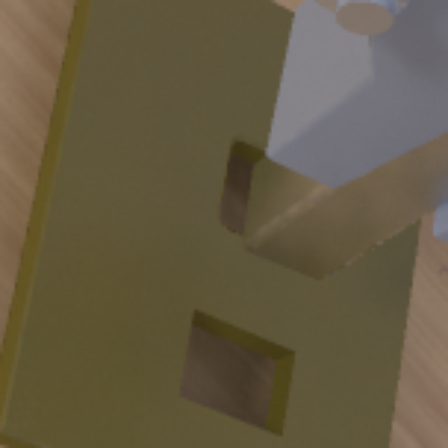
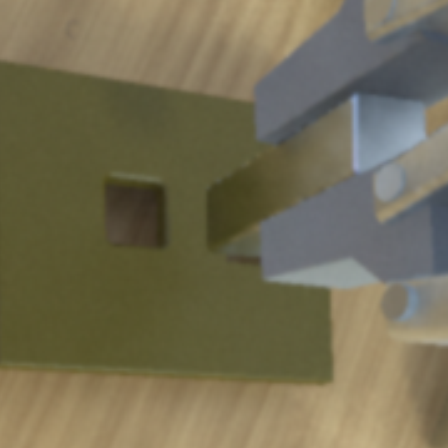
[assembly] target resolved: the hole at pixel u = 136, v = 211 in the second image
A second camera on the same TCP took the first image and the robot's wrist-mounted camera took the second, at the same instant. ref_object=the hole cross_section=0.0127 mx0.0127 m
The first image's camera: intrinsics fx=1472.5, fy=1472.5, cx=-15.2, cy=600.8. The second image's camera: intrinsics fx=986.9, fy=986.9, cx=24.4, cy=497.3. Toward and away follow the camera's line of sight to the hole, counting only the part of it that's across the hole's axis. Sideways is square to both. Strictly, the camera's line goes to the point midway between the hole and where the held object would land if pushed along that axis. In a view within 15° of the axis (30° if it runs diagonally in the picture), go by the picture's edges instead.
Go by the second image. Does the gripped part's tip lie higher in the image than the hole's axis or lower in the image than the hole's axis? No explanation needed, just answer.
lower
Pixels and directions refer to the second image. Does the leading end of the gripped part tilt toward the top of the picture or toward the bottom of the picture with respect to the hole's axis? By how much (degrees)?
1° up
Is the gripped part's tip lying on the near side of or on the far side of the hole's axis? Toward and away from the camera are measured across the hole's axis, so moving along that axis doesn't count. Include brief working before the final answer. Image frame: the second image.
The second image: leading end at (235, 222), hole at (136, 211)
The first image: leading end at (288, 223), hole at (268, 196)
Let g be the gap along the axis, d the offset away from the second image's camera, and s the offset downward in the second image
s ≈ 11.3 mm
In the second image it looks 13.0 mm out along the axis: 0.55 g + 0.84 d - 0.05 s = 13.0
In the first image it looks 0.5 mm out along the axis: 0.68 g - 0.18 d - 0.71 s = 0.5
Solving: g = 14.3 mm, d = 6.8 mm
Final answer: far side
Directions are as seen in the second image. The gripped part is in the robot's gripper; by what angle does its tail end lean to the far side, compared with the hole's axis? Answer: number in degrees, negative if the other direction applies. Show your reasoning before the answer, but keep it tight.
If it were straight, the gripped part would be seen about 37° from end-on
It's seen about 34° from end-on
Its tail end leans 37 - 34 = 3° to the near side, so its leading end points to the far side
Final answer: -3
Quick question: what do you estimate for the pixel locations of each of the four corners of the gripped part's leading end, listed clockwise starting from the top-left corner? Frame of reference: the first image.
(252, 161), (335, 196), (324, 284), (239, 250)
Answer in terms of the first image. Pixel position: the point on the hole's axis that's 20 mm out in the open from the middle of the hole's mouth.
(371, 132)
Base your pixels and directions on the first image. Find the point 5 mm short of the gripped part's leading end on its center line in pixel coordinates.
(313, 205)
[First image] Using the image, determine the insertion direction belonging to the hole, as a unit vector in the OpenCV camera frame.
[-0.43, 0.13, 0.89]
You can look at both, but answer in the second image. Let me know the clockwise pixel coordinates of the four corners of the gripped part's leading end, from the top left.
(204, 185), (264, 191), (265, 257), (206, 253)
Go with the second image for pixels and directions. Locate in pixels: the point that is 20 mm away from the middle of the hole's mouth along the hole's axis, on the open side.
(191, 171)
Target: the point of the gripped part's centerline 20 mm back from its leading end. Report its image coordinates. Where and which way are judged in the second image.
(301, 186)
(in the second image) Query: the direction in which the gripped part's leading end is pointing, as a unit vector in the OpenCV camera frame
[-0.31, 0.01, 0.95]
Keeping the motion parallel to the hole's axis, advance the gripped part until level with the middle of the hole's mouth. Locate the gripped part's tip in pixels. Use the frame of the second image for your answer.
(194, 246)
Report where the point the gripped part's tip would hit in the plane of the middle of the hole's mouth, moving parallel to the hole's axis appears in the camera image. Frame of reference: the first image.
(218, 264)
